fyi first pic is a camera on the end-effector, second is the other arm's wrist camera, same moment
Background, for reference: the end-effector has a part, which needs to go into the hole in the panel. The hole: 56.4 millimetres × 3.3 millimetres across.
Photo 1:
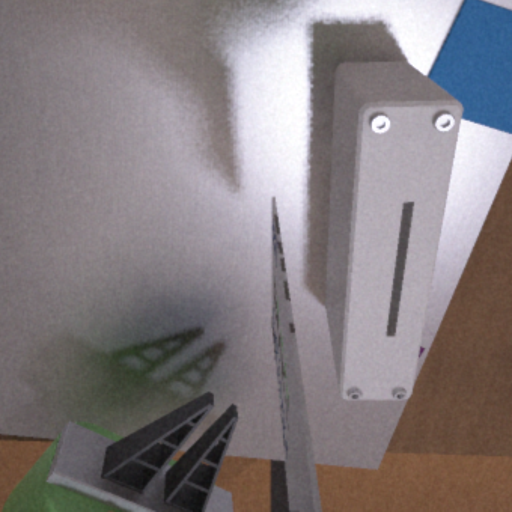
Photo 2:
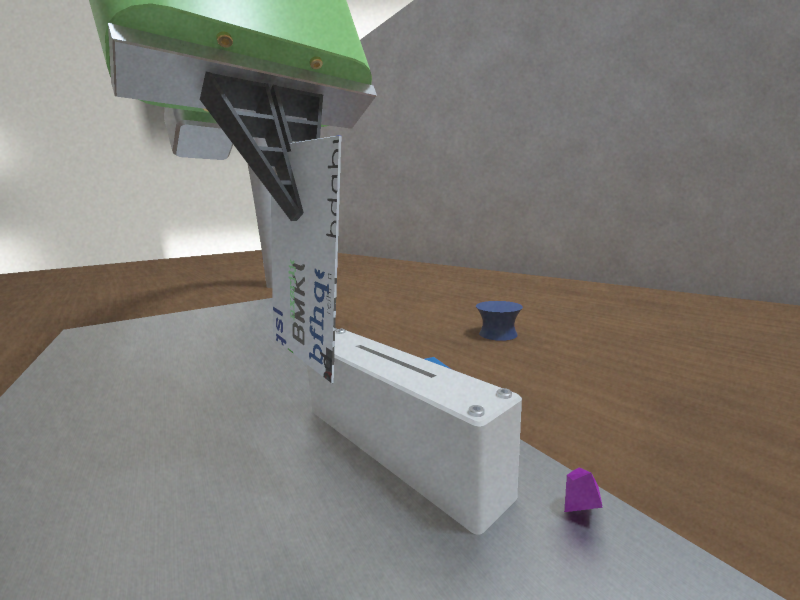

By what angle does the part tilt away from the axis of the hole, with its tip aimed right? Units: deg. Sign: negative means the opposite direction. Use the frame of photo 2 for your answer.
-7

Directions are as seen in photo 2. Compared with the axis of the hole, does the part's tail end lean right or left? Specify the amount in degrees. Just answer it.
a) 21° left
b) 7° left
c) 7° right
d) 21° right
c

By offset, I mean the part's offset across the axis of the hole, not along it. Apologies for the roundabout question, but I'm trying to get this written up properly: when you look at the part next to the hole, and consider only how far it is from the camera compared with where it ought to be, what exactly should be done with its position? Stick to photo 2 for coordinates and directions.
Move it farther from the camera

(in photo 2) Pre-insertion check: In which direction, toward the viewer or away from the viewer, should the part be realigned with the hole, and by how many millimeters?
Away from the viewer, 11.6 mm

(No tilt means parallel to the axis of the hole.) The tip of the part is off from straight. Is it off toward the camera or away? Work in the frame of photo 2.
away

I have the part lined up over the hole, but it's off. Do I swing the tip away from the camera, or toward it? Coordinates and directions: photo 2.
Toward the camera.

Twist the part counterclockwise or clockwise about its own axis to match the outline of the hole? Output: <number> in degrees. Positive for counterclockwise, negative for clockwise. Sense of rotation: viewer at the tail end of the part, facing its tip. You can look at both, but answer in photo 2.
1

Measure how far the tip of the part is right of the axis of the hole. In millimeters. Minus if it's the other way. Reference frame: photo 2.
-41.1

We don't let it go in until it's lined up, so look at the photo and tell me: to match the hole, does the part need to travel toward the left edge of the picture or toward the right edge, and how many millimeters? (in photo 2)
Toward the right edge, 41.1 mm
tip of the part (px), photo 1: (273, 268)
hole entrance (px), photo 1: (398, 275)
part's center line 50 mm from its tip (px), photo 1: (296, 466)
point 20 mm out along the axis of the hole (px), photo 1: (419, 325)
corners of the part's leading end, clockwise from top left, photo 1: (271, 200), (275, 199), (274, 324), (272, 324)
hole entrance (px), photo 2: (391, 359)
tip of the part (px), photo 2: (299, 358)
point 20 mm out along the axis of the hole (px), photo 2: (389, 319)
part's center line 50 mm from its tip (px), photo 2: (300, 240)
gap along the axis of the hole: 9.8 mm
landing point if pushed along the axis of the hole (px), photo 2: (302, 379)
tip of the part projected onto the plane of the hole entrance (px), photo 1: (273, 247)

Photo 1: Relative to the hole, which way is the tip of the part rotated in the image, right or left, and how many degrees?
Left, 3 degrees

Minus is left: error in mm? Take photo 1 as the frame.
-37.5 mm

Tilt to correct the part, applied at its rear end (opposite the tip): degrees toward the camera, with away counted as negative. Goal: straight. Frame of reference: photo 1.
6°
